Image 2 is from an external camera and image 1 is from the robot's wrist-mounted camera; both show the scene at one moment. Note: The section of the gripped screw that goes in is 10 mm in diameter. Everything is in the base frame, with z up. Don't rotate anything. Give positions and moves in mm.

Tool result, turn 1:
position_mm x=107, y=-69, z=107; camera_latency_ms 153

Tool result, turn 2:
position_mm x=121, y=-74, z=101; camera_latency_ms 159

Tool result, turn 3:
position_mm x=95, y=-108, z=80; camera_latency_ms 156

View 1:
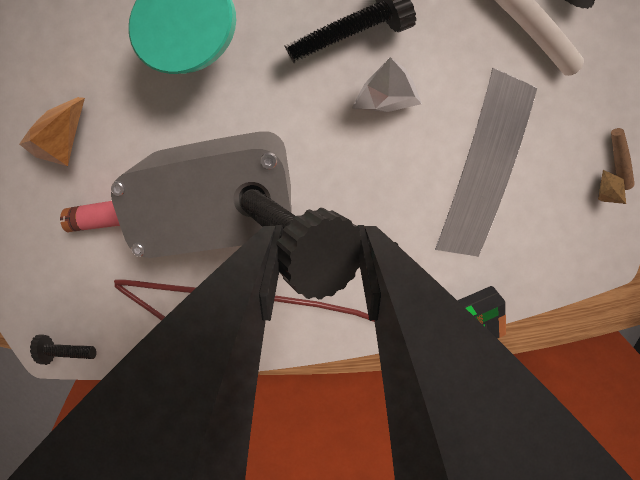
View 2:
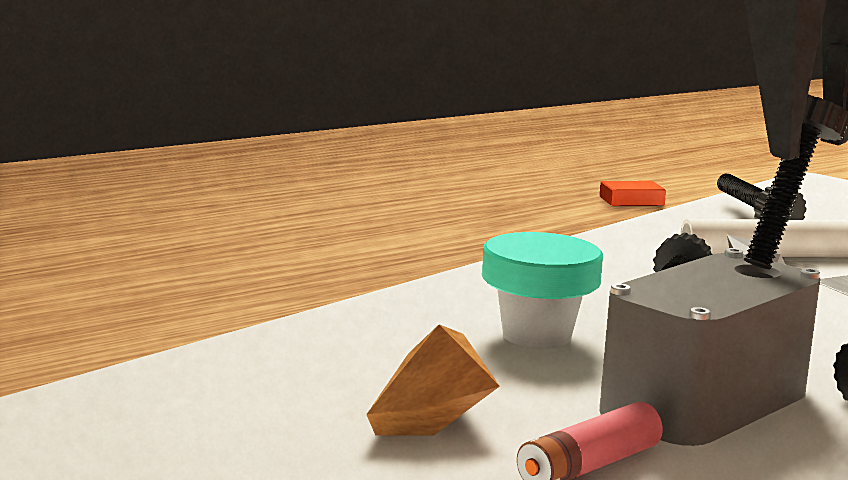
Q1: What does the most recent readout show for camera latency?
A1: 156 ms
